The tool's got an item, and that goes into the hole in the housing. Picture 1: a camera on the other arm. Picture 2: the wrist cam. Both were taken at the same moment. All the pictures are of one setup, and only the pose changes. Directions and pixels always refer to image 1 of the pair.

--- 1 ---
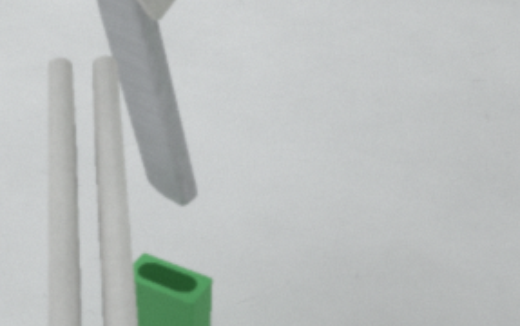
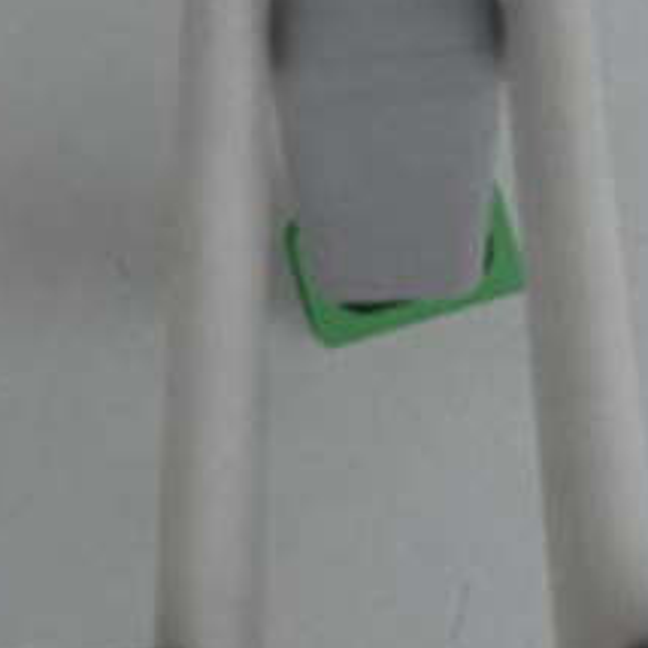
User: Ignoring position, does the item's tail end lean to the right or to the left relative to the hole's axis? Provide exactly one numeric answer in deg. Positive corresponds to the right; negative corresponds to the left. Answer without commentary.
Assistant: -10
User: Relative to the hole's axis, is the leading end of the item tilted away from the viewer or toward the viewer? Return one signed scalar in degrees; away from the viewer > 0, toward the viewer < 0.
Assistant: 13
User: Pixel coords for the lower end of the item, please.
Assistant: [174, 196]

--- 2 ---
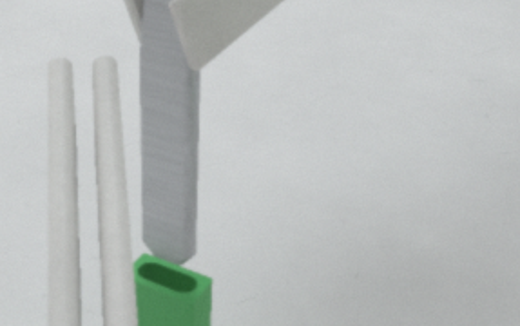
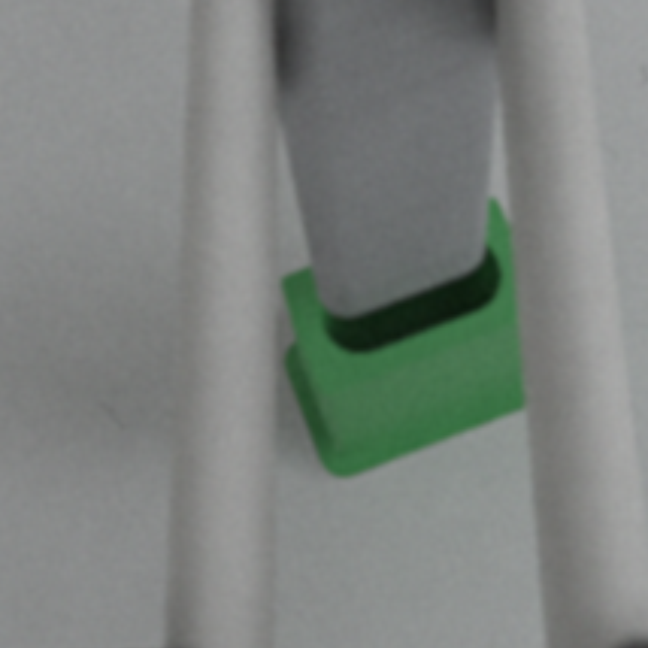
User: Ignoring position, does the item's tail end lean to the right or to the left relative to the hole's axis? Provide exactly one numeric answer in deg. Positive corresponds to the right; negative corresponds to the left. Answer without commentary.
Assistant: 0
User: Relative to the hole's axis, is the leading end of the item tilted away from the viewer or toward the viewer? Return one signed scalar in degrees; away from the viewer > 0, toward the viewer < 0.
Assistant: 0
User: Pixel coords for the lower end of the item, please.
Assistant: [168, 257]

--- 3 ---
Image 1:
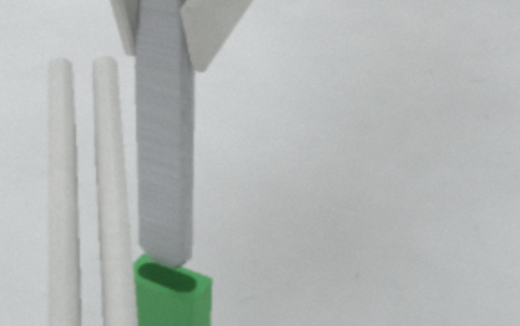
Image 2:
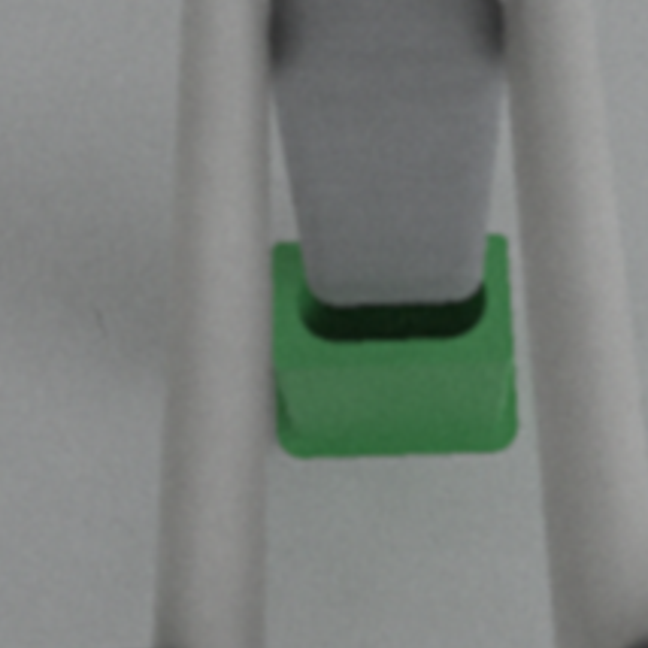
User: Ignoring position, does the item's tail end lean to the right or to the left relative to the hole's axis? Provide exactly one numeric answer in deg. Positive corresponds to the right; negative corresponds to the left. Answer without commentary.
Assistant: 0
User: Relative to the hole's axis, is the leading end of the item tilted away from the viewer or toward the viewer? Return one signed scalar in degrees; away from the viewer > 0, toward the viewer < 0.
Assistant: 0
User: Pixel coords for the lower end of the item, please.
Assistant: [165, 261]

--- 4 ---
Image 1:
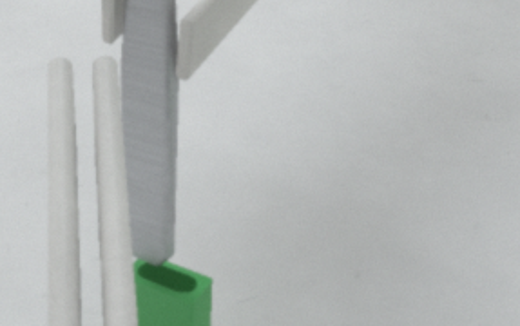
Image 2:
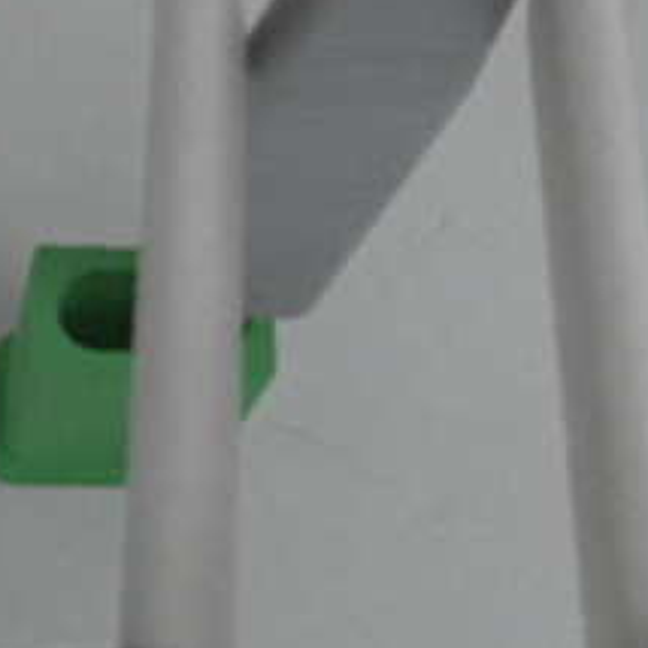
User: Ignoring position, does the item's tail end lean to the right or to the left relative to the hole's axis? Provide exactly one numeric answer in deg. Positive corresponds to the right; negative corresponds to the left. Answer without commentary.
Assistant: 1
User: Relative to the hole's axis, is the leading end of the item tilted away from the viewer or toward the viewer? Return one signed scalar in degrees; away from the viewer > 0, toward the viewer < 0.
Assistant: -1
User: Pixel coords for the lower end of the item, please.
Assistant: [148, 258]

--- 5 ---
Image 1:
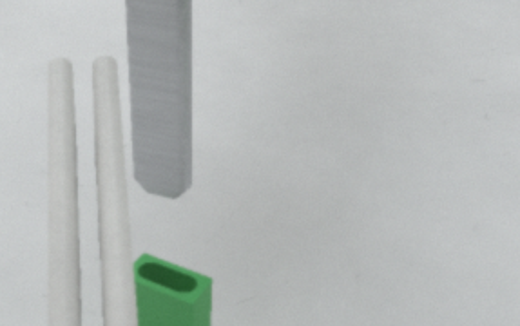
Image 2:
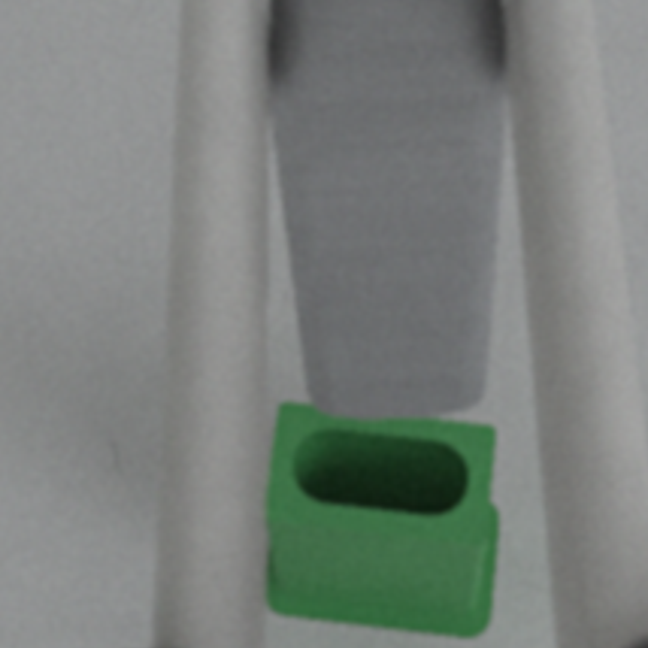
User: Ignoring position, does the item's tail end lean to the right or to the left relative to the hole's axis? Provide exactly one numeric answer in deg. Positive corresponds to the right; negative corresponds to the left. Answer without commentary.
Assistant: -1
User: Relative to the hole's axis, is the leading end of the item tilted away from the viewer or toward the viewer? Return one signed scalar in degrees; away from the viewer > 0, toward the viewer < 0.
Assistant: 4
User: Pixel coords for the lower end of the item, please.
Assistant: [162, 192]

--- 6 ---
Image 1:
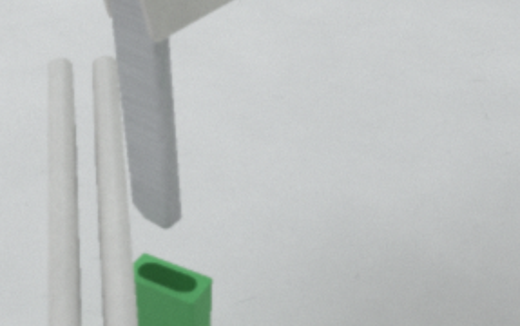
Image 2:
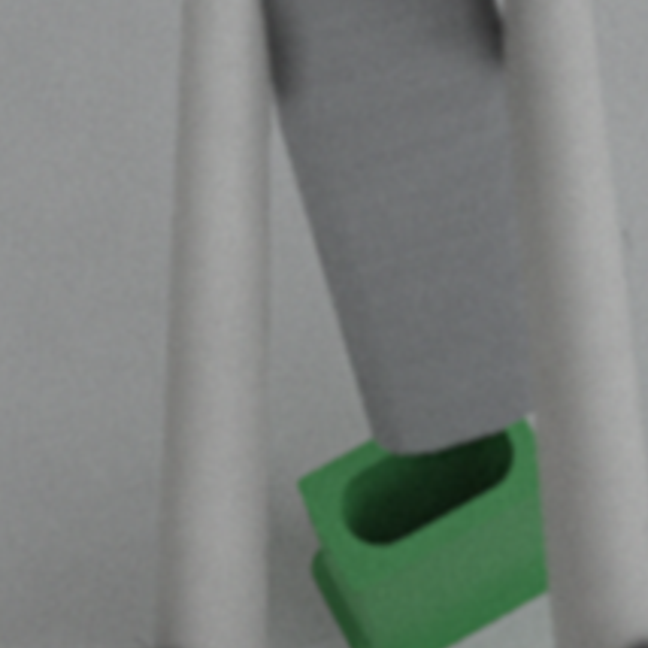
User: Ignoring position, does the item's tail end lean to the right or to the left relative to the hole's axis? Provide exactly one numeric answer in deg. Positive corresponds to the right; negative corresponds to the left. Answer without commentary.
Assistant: -4
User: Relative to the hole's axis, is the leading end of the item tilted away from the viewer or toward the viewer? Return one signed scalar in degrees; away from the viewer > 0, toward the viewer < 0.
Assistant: 5
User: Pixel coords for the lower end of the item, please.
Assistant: [157, 220]
